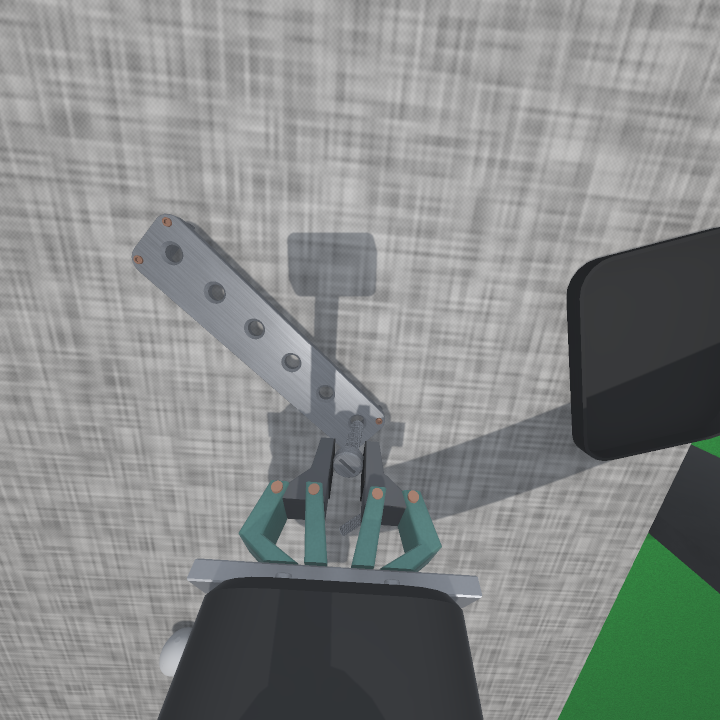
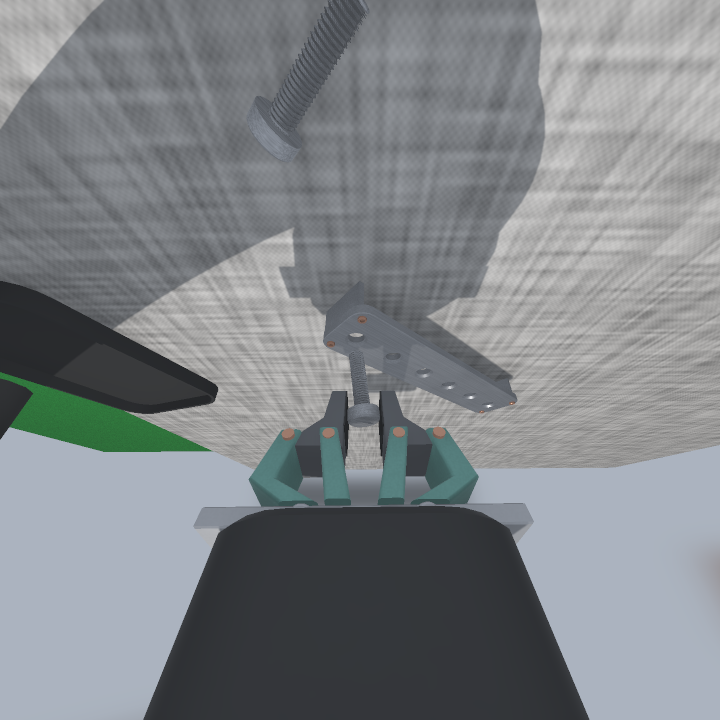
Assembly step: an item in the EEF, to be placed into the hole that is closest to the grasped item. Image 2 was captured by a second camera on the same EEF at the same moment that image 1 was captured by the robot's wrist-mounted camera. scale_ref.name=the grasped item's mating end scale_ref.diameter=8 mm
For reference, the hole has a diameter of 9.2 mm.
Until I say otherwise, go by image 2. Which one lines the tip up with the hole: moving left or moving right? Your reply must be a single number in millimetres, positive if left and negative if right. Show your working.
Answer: Tip at (356, 354), hole at (356, 340)
Gap along the axis ≈ 7.7 mm
Pushed straight in, it lands at (356, 342)
Its miss has a component of 0.1 px right
Scale that way ≈ 1.81 px/mm
Offset = 0.1 / 1.81 = 0.1 mm
Answer: 0.1

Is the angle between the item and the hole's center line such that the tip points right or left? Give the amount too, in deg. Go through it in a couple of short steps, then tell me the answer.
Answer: Tip at (356, 354)
30 mm back along its center line: (362, 405)
If it were straight, that would be at (355, 406)
The difference has a component of 7.1 px right
At about 2.09 px/mm, that's 7.1 / 2.09 = 3.4 mm
Its rear end leans asin(3.4 / 30) = 7° that way, so its tip points left
Answer: Left, 7°

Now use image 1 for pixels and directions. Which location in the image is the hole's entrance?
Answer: (357, 423)

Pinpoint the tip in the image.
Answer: (357, 425)

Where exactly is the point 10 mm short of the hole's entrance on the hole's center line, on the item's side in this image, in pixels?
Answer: (357, 430)

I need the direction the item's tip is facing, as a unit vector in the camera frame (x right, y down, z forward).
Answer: [0.10, -0.29, 0.95]

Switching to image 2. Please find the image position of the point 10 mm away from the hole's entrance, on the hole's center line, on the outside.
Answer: (355, 355)

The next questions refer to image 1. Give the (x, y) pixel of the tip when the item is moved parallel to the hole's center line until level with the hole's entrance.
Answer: (357, 419)

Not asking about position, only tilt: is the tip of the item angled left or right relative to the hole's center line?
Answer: Right

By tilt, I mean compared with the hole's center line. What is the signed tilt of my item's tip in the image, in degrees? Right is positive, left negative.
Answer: 7°
